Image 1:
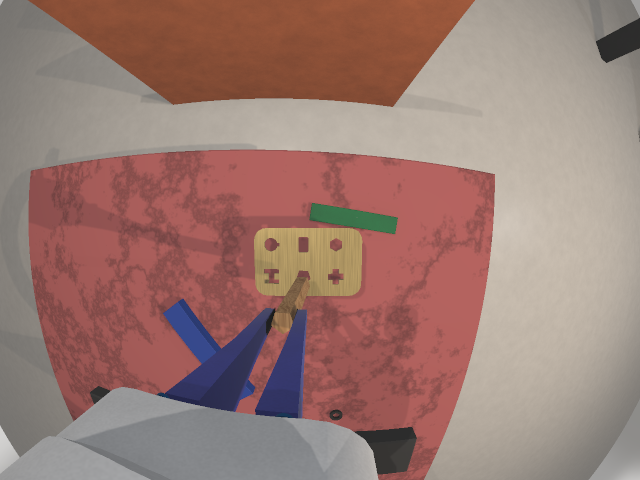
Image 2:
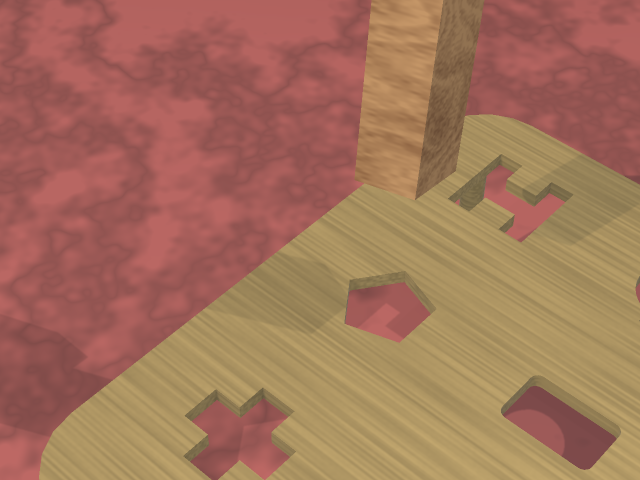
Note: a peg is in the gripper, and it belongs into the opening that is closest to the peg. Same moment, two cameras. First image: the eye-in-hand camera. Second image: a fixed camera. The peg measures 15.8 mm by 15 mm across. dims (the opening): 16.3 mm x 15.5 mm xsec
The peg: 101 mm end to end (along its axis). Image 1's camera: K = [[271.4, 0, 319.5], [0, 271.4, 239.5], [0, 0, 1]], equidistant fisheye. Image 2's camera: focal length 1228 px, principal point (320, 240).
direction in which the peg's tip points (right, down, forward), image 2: [-0.05, 0.73, 0.68]
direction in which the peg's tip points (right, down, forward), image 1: [0.06, -0.10, 0.99]
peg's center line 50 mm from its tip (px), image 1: (294, 298)
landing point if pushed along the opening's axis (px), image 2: (391, 307)

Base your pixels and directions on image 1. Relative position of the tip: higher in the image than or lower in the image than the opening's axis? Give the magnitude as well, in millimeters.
higher, 1.0 mm

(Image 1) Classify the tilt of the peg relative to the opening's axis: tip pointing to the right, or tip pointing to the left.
right
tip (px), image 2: (401, 164)
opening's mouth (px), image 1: (303, 276)
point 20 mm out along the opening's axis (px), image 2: (392, 223)
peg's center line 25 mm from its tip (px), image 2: (419, 24)
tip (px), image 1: (302, 283)

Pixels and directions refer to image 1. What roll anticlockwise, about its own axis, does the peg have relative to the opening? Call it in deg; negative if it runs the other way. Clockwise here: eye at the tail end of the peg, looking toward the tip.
-1
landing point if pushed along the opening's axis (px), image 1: (303, 275)
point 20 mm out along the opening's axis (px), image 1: (302, 281)

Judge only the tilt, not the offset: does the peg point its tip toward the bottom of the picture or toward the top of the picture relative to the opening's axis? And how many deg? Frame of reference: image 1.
0 deg
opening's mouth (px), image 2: (387, 304)

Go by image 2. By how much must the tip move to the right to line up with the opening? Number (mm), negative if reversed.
-0.8
